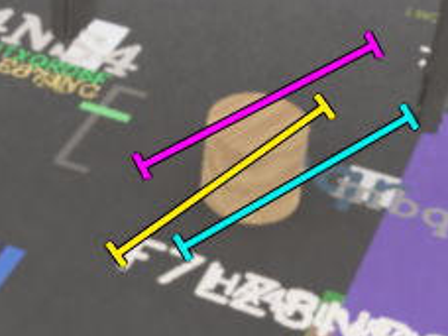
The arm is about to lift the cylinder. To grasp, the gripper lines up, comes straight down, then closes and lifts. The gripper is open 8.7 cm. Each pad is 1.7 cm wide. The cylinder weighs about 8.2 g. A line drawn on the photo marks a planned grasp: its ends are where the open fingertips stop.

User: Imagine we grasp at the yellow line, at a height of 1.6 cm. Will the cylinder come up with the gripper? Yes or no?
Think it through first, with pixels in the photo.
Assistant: Open fingertips: [116, 254] and [324, 106]
Way in: clear.
The fingers overlap it by 0.8 cm from their tips.
Width at the pads: 2.6 cm
Once gripped, the pads press on it head-on.
Weight: about 8.2 g
Center of mass: [254, 157], 0.2 cm horizontally from the middle of where it's gripped
The pads can hold that.
Answer: Yes
